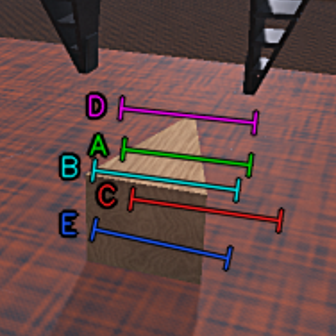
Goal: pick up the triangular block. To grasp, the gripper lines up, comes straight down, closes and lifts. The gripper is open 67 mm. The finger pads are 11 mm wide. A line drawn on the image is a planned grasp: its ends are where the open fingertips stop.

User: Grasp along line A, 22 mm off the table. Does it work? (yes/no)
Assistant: yes
